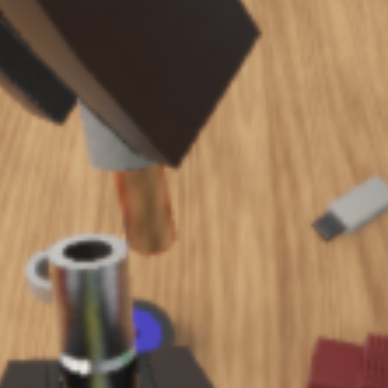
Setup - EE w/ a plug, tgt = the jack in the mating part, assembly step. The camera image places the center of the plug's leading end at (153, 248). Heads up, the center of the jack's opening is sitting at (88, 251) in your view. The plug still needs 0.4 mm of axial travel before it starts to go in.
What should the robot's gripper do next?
Tilt the plug's back end 6° right and 3° closer to the camera, pivoting on its leading end. Shift the plug 7 mm left and 1 mm farther from the camera. Then push it straight in.

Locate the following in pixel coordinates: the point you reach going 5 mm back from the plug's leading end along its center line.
(145, 206)

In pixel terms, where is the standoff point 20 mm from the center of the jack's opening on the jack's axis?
(73, 78)

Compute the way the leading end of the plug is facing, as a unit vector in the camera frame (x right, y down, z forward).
[0.18, 0.98, 0.12]

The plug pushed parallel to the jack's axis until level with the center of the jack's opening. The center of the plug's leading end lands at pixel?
(153, 251)

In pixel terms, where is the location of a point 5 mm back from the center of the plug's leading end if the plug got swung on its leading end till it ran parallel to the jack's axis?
(150, 207)
